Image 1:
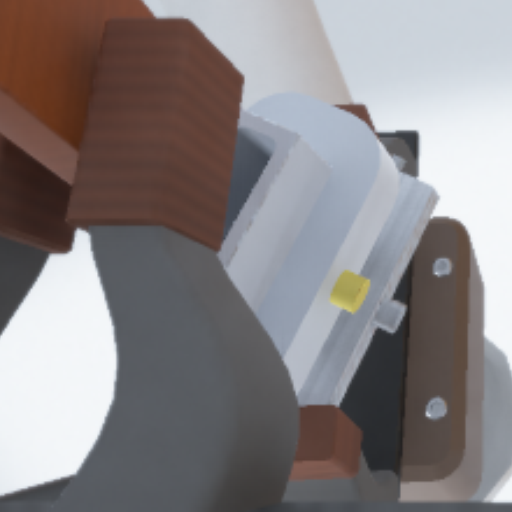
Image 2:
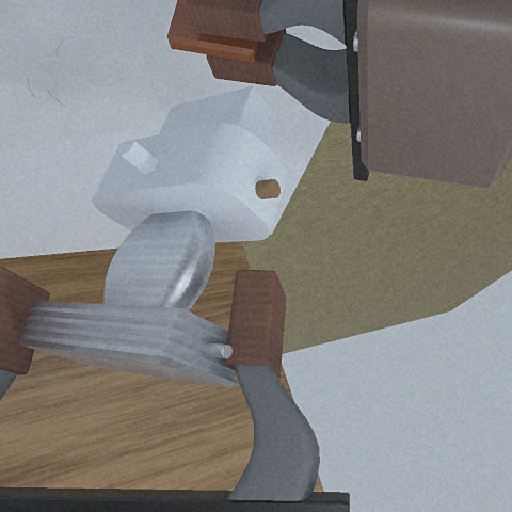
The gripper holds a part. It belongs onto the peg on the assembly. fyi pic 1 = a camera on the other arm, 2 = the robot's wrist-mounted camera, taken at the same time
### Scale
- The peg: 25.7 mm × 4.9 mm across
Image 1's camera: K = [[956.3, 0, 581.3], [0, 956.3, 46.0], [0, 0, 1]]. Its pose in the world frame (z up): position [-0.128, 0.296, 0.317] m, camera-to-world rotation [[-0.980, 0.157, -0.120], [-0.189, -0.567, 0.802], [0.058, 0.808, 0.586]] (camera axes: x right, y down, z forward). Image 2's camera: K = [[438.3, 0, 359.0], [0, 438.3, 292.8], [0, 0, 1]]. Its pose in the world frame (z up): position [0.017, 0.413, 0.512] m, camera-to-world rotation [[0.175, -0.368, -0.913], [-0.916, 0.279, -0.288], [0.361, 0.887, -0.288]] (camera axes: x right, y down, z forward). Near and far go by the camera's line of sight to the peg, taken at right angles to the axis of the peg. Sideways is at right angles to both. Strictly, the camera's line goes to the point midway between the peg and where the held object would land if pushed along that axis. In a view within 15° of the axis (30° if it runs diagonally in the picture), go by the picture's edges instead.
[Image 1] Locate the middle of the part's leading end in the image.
(207,220)
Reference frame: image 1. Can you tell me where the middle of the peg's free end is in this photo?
(139,116)
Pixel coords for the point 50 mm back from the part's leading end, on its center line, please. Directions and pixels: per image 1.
(304,273)
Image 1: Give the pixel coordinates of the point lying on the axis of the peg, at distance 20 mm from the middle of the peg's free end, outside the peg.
(200,176)
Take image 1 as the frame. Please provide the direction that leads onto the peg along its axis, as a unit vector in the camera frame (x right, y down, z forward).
[-0.02, -0.49, -0.87]
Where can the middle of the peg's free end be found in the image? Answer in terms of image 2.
(211,52)
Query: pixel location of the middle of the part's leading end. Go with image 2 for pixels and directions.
(222,110)
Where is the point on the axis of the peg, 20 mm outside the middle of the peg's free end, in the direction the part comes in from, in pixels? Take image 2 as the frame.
(198,103)
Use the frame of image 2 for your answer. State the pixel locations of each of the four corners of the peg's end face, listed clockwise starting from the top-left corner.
(168,40), (250,54), (251,63), (171,50)
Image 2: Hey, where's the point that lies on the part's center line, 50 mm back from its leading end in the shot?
(162,260)
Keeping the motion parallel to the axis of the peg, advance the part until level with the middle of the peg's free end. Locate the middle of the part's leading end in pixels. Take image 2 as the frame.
(233,58)
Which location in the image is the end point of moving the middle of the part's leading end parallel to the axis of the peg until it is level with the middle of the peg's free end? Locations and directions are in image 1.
(146,165)
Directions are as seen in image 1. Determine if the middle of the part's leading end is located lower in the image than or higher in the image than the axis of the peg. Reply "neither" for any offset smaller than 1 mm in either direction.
Lower
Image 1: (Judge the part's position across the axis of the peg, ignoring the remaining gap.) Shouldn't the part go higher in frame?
Yes
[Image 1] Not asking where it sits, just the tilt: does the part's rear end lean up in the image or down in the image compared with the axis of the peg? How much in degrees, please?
Up, 5°
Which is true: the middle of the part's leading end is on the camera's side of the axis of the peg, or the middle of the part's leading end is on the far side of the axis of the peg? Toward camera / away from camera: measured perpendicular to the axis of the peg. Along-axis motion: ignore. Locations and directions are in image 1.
Camera's side
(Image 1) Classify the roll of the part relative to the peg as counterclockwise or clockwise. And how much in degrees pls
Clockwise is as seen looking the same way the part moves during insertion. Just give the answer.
Counterclockwise, 33°
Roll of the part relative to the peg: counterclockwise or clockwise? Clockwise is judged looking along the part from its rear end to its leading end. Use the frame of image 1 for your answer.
Counterclockwise
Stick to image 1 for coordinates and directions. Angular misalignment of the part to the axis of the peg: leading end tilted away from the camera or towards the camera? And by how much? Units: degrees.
Towards, 6°
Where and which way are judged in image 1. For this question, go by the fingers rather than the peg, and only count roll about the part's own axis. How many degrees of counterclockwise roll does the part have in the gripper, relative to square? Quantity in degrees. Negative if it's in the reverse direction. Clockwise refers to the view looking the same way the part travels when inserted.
25
